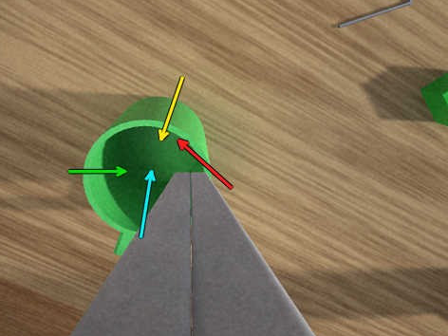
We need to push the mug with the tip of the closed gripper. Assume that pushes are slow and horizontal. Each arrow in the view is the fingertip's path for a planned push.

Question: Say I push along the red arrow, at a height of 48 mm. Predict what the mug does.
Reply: It slides, and turns counterclockwise by about 40° (seen from above).
